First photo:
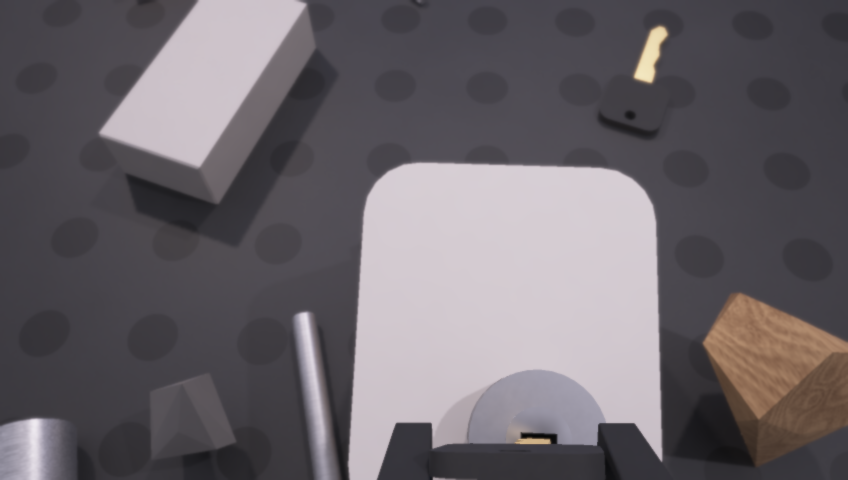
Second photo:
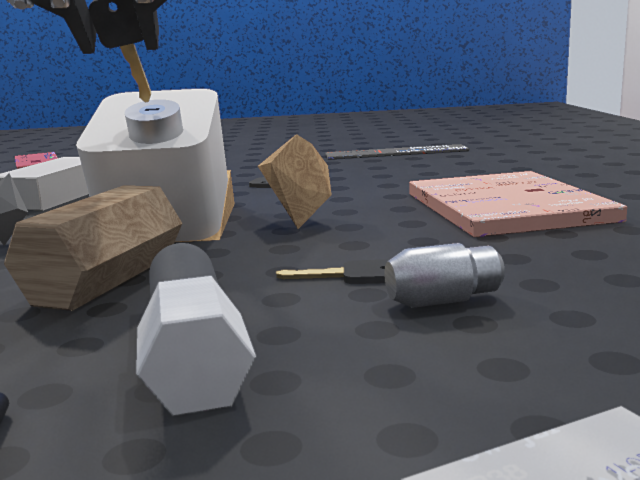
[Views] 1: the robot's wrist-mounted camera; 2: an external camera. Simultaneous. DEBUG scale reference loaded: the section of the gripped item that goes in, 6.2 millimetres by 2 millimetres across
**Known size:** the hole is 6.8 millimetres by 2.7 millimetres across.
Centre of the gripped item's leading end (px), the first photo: [533, 444]
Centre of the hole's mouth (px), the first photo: [538, 440]
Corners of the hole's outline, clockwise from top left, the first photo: [520, 432], [557, 433], [557, 448], [520, 447]
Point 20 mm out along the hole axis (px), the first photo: [553, 447]
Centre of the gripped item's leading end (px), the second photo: [147, 101]
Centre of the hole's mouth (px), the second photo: [152, 109]
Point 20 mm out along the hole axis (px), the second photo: [144, 68]
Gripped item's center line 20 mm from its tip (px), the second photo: [132, 60]
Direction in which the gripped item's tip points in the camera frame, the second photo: [0.19, 0.82, 0.54]
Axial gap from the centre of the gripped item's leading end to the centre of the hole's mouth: 4.3 mm
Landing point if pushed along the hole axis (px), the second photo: [148, 110]
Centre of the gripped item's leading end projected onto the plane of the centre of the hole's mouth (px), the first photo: [530, 443]
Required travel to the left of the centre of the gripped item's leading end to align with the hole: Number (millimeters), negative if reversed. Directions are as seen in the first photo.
-1.5
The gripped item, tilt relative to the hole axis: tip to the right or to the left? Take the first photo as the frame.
Right
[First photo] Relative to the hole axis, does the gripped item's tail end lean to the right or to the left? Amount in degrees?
9° left
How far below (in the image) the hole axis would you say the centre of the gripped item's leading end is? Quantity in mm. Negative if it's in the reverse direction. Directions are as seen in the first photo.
0.5
